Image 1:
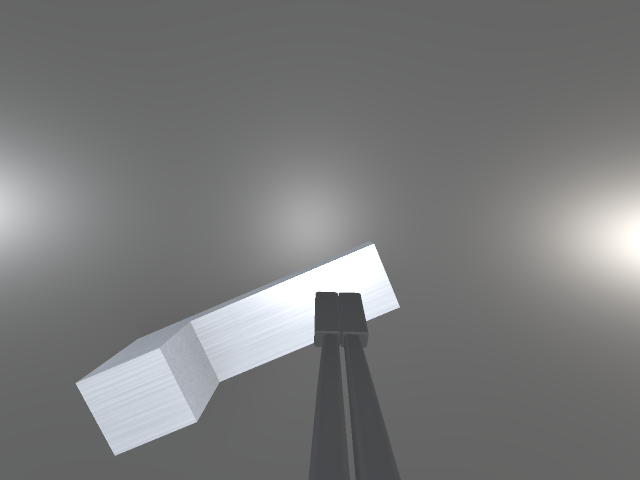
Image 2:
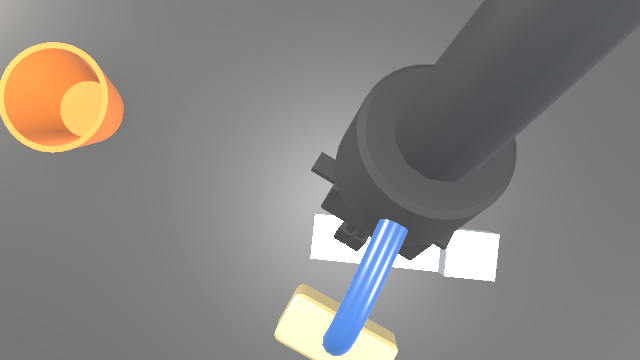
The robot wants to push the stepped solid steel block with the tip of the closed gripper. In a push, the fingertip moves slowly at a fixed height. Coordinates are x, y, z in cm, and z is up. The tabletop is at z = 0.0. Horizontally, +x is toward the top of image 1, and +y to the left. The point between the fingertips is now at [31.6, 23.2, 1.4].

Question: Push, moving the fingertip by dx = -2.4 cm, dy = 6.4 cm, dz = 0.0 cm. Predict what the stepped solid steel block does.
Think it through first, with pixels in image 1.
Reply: The push goes from [337, 298] to [186, 354].
In image 1, it goes mostly left.
The center of mass is at [225, 344].
The push's line passes through the center of mass.
Pushing left, through the center of mass, slides it with almost no turn.
Answer: It slides along with almost no turn.

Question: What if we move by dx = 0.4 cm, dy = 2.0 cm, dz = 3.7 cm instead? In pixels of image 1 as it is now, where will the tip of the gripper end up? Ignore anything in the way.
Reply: [277, 323]

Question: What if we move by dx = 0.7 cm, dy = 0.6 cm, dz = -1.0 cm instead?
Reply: [322, 277]

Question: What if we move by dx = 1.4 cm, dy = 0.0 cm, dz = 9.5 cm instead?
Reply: [420, 471]

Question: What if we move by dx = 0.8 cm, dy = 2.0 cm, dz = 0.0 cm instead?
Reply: [289, 281]
